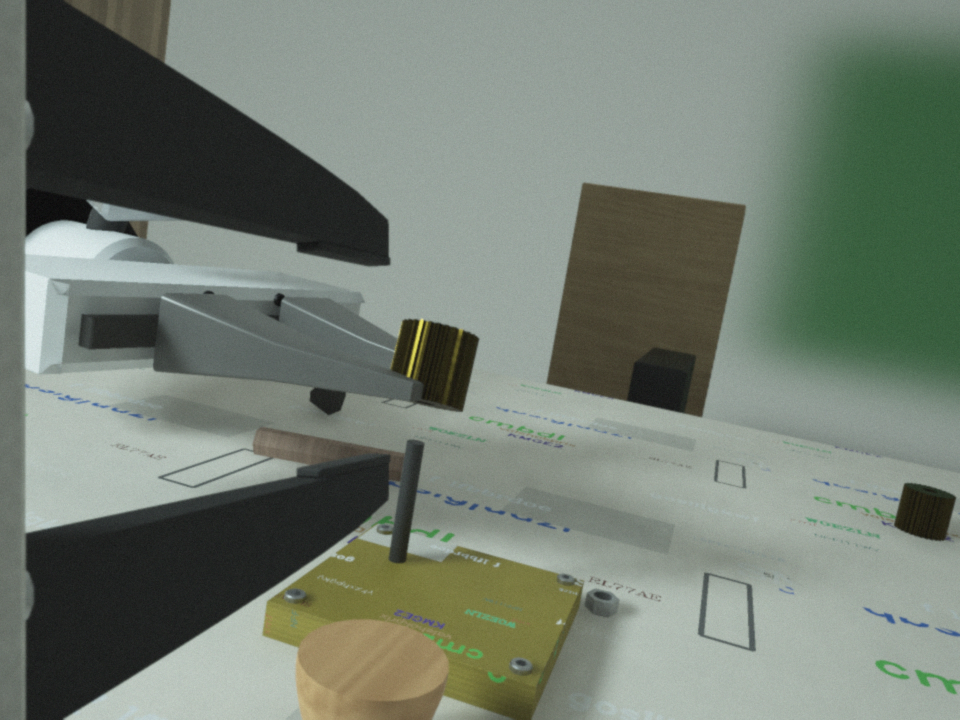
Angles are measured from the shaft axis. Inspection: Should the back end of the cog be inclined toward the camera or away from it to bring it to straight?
The back end should be inclined 16° toward the camera.
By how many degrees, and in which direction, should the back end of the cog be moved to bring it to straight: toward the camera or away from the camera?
16°, toward the camera
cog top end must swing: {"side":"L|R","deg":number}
{"side":"L","deg":4}
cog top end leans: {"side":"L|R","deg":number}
{"side":"R","deg":4}
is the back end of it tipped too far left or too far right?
right
